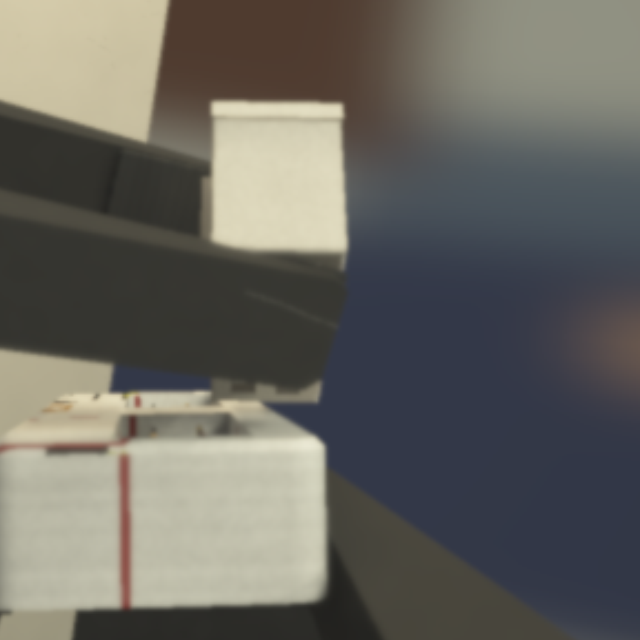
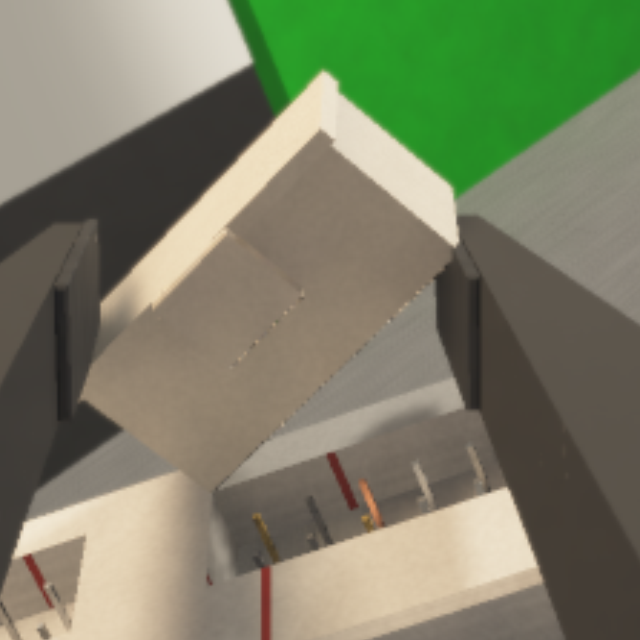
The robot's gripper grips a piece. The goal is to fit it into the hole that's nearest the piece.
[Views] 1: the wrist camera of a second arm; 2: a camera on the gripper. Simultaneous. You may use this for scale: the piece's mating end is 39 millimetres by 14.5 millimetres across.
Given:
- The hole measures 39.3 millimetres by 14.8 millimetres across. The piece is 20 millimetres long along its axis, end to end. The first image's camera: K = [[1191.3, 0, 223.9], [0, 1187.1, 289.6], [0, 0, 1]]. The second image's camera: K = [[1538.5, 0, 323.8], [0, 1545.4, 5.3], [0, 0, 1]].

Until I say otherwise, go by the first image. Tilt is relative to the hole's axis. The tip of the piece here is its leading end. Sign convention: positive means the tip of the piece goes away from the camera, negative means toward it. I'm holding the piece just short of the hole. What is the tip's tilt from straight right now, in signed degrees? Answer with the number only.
-28.1
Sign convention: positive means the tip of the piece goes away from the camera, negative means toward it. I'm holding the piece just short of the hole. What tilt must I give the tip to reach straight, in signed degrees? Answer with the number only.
28.1
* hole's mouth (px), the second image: (385, 478)
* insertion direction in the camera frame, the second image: [0.35, 0.88, 0.33]
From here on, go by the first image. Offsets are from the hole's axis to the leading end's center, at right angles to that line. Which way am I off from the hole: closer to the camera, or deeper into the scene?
Deeper into the scene.
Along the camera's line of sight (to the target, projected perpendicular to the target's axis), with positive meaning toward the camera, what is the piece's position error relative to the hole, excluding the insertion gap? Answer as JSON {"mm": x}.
{"mm": -2.0}
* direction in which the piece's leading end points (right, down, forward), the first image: [-0.01, 0.86, -0.50]
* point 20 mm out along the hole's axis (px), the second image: (318, 321)
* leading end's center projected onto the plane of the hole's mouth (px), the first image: (272, 421)
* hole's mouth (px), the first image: (178, 423)
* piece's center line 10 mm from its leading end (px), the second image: (264, 285)
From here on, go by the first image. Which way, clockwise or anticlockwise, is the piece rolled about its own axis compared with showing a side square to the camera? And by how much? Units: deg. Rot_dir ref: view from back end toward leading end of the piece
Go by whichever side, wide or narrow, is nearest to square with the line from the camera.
3.1° anticlockwise
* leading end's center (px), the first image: (271, 335)
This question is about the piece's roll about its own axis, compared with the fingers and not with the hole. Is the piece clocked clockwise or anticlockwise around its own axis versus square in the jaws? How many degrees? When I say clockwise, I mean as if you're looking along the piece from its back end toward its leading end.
5.5° clockwise
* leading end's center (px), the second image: (334, 340)
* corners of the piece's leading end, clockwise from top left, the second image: (223, 415), (454, 189), (462, 253), (212, 494)
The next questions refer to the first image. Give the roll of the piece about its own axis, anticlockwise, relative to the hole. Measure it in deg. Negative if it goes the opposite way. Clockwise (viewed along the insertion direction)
-2.5
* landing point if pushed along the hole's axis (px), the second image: (367, 417)
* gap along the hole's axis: 10.5 mm
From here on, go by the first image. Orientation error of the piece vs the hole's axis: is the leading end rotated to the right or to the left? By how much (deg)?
1.2° left
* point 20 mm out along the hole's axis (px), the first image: (176, 257)
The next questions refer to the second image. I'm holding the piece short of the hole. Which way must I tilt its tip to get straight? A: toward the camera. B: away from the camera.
B
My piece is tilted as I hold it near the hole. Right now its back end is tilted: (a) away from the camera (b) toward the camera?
a
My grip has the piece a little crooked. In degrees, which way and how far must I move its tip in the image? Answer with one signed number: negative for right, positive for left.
26.9°
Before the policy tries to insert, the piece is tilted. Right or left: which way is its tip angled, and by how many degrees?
Right, 26.9 degrees
